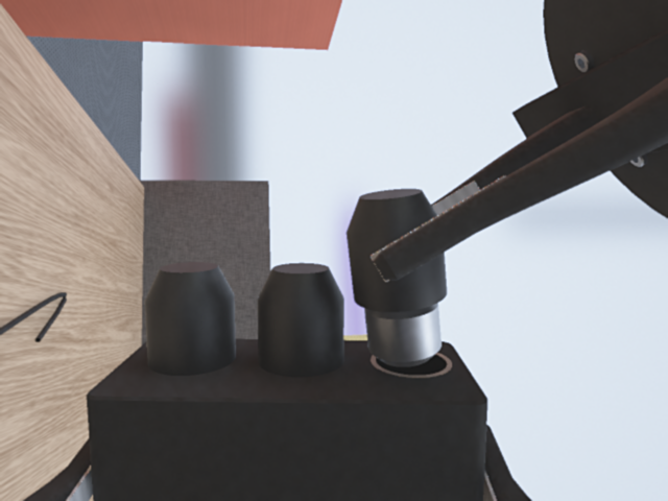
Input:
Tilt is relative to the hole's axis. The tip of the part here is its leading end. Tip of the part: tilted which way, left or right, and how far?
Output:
6° to the right
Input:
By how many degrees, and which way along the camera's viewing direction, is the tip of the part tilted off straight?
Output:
6° away from the camera
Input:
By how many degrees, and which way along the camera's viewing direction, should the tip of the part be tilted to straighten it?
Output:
6° toward the camera
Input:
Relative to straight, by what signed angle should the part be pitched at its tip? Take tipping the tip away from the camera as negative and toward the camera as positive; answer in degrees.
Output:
+6°
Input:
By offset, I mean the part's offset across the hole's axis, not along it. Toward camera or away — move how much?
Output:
5.6 mm away from the camera.
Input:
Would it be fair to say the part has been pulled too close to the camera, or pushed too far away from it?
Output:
pulled
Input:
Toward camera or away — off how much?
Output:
5.6 mm toward the camera.
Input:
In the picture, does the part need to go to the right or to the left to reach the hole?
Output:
It needs to go to the right.
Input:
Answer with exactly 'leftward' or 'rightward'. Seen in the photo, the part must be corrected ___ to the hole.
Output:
rightward
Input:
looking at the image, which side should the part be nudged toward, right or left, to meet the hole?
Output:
right
